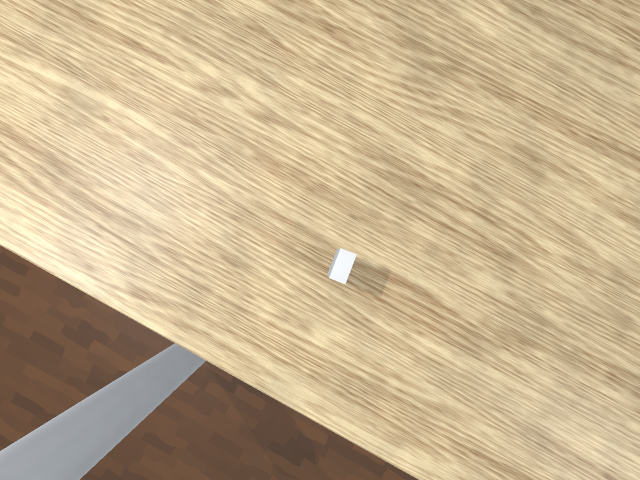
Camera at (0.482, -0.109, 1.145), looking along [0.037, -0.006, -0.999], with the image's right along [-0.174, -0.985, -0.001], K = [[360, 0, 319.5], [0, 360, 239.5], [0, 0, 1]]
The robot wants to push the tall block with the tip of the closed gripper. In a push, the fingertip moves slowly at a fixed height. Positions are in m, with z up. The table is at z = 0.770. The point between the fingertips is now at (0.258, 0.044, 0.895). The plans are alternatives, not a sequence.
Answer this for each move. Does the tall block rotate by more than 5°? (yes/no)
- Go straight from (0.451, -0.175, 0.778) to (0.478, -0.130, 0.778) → yes
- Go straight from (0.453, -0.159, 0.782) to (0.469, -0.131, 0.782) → yes
